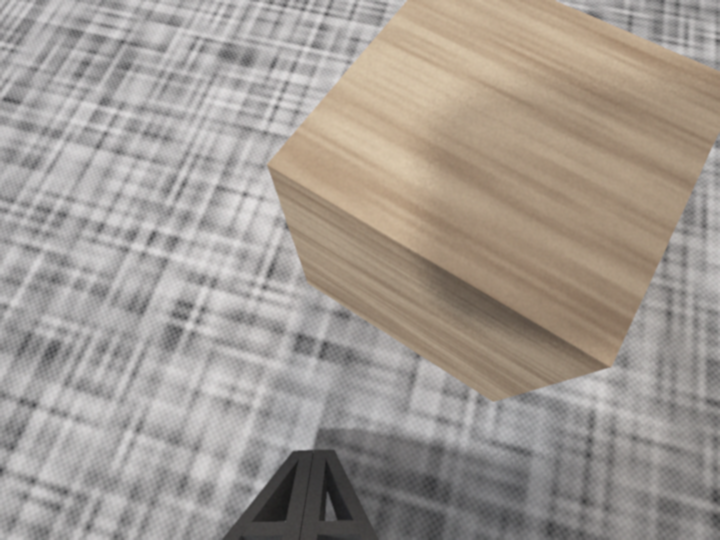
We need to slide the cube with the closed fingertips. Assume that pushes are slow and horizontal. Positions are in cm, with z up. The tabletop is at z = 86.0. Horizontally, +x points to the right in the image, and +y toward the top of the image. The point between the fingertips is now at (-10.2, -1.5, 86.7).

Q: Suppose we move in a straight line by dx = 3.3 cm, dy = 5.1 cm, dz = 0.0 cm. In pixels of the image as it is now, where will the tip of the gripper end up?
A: (454, 242)

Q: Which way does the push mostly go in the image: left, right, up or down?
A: up

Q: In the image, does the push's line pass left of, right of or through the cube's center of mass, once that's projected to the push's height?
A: Through it

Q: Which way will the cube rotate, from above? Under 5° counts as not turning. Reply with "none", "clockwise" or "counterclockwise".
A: none

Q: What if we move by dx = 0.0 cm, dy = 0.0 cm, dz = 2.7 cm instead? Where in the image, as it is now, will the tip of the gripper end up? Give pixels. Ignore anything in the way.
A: (297, 474)

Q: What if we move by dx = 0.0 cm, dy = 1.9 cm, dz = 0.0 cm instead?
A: (317, 373)
